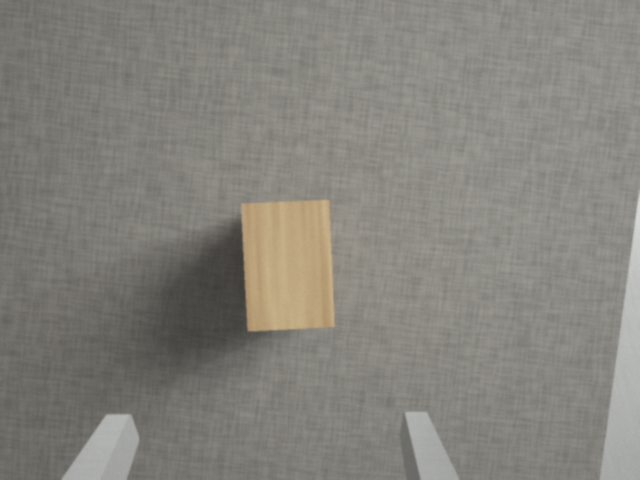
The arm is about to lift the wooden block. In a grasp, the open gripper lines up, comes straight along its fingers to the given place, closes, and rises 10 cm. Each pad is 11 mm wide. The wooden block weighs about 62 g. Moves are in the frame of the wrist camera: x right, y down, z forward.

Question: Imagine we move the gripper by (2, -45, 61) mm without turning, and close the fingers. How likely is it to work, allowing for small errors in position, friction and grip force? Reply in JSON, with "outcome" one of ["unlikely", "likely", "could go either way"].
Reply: {"outcome": "unlikely"}

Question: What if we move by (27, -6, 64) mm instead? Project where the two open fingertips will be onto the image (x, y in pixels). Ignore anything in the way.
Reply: (270, 341) and (438, 341)

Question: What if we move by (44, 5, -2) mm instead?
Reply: (308, 450) and (576, 447)
